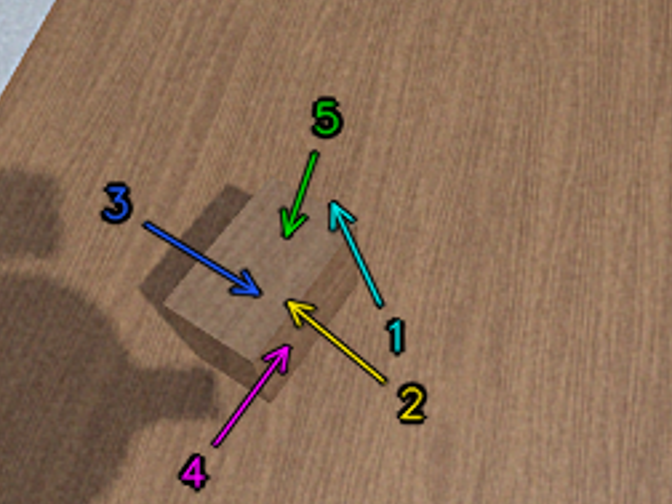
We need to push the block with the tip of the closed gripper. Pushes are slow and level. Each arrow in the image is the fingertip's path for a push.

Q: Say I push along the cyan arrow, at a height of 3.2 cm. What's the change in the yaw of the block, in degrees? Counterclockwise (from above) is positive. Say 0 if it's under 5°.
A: 29
